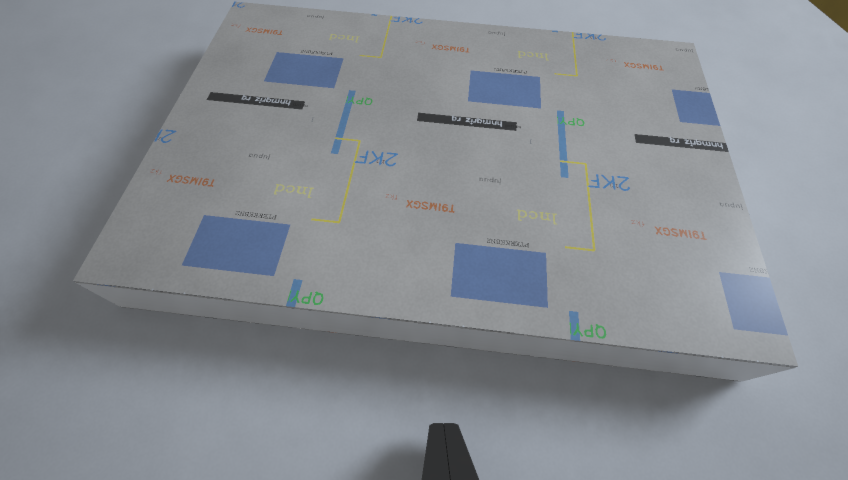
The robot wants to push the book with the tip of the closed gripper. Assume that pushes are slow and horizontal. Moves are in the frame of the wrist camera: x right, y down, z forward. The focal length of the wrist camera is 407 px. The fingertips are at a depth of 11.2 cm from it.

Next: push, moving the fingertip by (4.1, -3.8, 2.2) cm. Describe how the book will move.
It slides, and turns counterclockwise by about 15° (seen from above).
